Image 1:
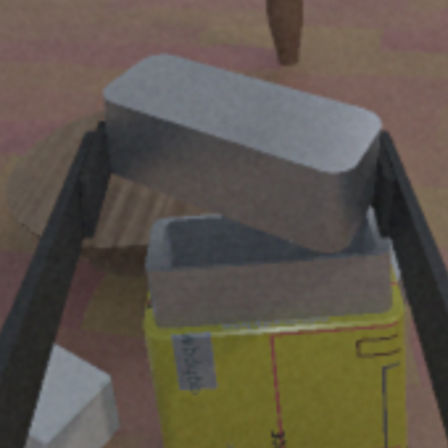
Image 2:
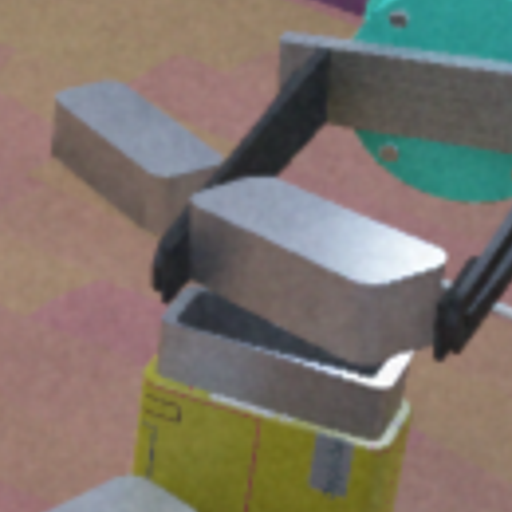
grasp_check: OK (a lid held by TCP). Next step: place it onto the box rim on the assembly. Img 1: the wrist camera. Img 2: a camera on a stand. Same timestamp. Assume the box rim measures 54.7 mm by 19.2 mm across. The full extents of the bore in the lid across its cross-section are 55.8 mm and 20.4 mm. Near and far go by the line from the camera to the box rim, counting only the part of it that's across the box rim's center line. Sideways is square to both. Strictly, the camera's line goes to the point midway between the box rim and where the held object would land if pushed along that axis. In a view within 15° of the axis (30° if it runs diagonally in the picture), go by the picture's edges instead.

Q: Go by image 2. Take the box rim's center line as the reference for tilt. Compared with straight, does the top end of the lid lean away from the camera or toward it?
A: away

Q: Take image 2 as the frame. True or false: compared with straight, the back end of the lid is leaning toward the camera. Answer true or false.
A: false

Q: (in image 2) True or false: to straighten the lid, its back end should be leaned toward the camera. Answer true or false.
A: true

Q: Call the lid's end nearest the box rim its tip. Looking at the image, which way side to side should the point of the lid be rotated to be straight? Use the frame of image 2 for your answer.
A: Left

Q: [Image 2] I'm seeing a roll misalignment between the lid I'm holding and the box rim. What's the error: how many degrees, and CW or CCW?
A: 29° CW

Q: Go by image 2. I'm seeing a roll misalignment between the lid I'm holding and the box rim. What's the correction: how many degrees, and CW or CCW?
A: 29° CCW

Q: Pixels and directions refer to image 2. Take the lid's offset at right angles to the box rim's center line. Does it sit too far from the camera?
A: No.

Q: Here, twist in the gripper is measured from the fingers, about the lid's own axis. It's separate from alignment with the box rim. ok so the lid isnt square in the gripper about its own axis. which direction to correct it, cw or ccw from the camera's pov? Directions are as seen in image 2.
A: ccw

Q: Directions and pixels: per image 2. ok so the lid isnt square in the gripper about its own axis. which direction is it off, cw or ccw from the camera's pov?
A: cw

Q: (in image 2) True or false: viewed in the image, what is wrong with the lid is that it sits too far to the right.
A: True

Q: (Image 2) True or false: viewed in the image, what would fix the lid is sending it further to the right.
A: False

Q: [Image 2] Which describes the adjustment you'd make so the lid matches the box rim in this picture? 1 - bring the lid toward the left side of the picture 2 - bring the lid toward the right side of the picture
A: 1
